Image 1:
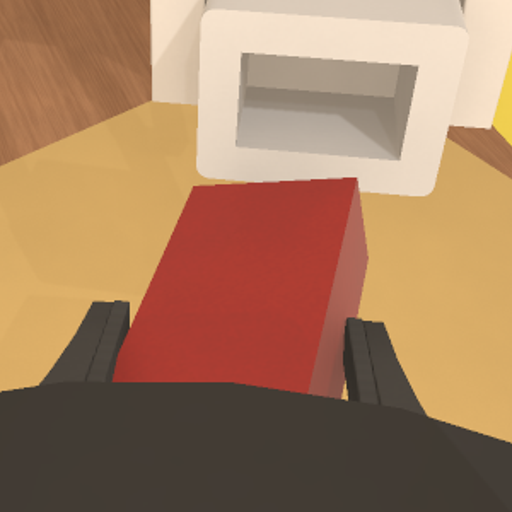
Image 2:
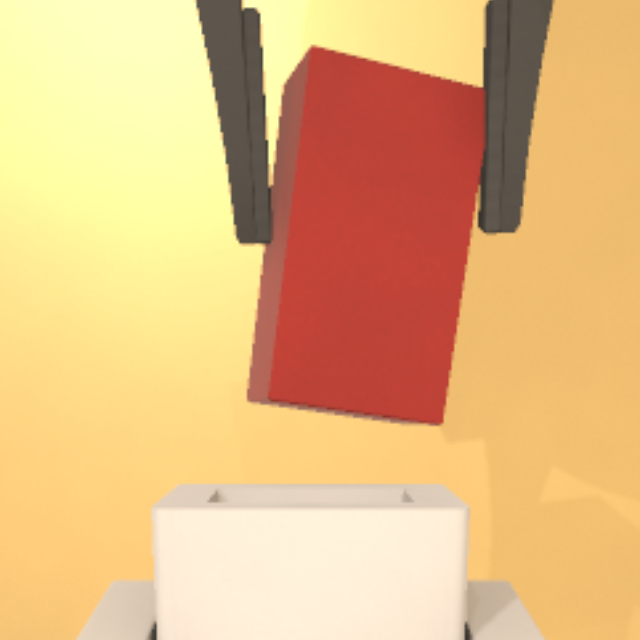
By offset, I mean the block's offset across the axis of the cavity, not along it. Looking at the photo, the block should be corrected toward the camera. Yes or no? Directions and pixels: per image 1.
Yes
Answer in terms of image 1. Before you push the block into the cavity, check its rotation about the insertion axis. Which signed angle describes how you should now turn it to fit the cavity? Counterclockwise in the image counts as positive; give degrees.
-15°
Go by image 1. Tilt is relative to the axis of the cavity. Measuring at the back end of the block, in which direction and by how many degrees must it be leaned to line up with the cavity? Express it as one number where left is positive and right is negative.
-8°
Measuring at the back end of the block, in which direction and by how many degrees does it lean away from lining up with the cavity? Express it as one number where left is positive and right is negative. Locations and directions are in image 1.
+8°
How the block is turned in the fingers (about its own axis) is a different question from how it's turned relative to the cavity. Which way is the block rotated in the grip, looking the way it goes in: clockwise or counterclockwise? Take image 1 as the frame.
counterclockwise
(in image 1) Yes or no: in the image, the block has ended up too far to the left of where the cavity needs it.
Yes
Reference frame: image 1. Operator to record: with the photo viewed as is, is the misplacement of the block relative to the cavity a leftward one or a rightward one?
Leftward
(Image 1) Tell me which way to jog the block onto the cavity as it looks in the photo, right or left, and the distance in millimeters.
Right, 5.6 millimeters
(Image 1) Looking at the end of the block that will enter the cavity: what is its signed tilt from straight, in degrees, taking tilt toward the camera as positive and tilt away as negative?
4°
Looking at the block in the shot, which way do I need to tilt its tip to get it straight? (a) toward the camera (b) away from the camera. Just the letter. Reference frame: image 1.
b
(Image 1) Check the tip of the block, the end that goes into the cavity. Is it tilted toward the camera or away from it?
Toward the camera
